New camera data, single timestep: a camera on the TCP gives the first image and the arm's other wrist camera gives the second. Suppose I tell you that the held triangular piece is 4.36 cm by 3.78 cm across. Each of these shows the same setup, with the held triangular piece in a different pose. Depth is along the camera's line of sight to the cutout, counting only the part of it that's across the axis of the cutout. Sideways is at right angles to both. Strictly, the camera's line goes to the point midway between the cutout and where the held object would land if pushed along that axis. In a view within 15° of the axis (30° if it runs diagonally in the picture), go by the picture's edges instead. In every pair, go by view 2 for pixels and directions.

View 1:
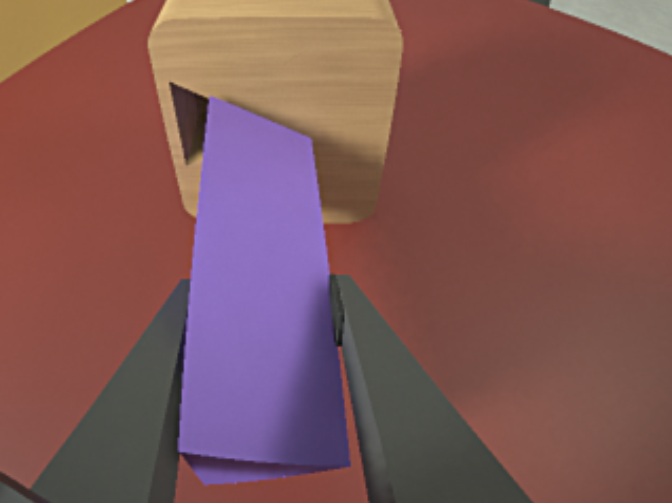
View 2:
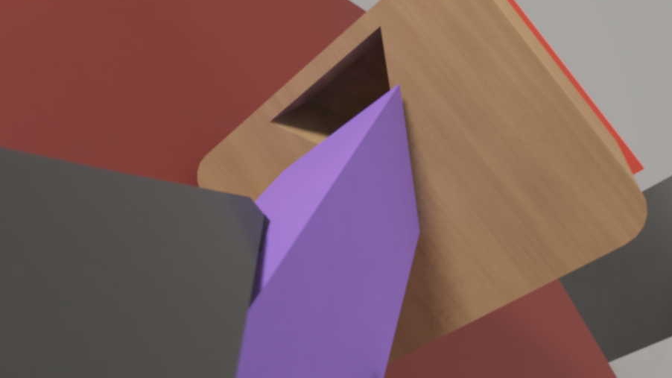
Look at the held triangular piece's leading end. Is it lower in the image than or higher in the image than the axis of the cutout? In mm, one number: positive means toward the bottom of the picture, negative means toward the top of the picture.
14.1
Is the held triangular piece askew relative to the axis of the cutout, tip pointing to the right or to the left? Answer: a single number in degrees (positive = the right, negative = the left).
-4
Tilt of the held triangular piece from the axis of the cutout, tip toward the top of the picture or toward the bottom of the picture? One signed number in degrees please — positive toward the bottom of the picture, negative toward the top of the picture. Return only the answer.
-2
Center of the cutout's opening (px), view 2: (349,112)

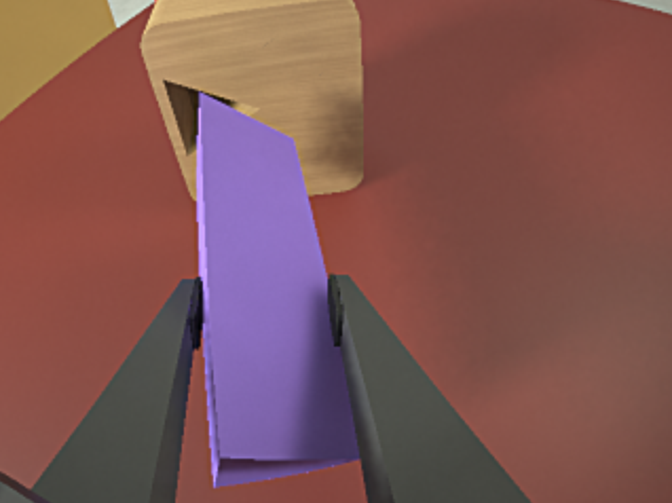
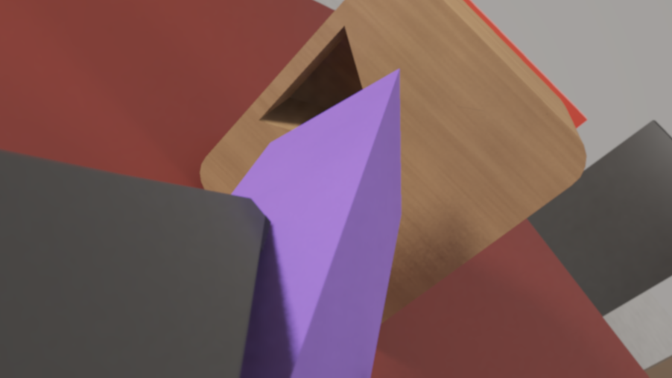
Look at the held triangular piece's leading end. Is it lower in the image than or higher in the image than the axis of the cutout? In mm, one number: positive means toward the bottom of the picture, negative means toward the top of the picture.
4.7
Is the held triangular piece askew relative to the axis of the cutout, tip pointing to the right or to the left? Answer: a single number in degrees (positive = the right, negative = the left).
-3
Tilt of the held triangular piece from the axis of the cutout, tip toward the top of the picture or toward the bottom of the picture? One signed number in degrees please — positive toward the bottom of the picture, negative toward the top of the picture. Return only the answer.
-5
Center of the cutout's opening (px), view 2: (327,102)

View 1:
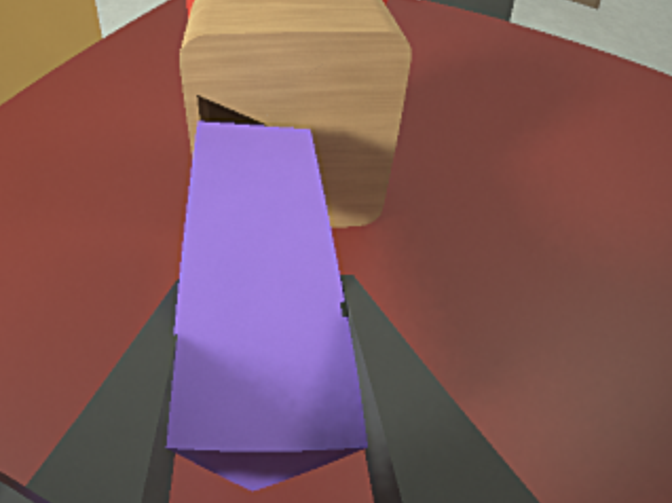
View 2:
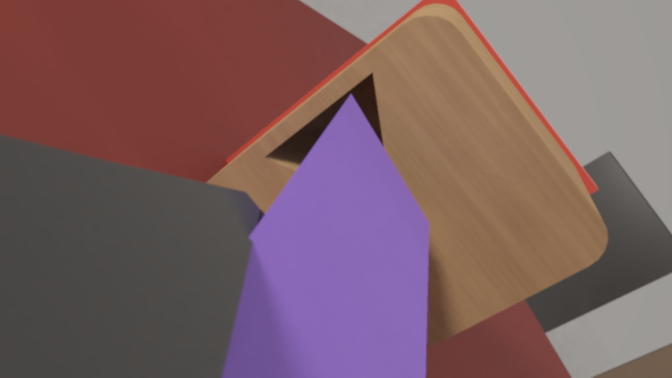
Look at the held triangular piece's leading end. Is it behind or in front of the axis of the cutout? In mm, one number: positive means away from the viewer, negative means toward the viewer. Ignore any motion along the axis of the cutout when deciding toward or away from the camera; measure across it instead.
2.5
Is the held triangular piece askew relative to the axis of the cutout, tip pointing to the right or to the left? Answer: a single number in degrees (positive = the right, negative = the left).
-2
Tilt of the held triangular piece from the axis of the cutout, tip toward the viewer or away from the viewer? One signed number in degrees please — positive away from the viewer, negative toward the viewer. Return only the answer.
2
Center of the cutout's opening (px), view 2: (341,149)
